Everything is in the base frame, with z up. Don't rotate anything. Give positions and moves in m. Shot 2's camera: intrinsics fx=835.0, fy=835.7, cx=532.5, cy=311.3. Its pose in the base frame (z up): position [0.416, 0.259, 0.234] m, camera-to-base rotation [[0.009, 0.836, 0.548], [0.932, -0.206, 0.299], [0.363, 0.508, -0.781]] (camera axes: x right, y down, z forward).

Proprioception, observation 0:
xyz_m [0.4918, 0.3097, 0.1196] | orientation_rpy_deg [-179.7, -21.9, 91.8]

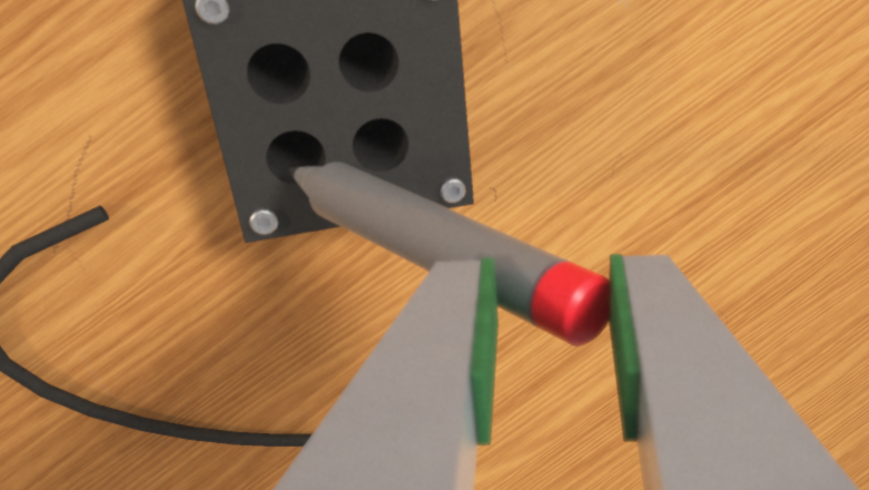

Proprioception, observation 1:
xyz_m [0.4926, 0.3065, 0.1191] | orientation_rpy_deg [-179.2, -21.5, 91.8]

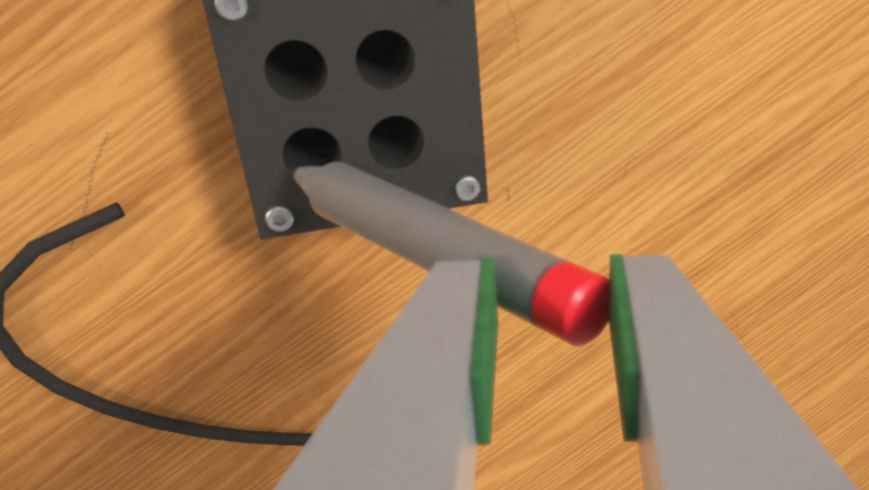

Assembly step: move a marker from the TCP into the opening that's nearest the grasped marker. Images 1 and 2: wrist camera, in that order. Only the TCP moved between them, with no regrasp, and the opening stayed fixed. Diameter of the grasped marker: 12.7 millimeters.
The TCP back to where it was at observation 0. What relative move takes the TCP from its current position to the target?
[-0.0008, 0.0032, 0.0005]
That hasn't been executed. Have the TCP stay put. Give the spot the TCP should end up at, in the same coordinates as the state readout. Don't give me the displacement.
[0.4926, 0.3065, 0.1191]
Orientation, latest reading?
[-179.2, -21.5, 91.8]
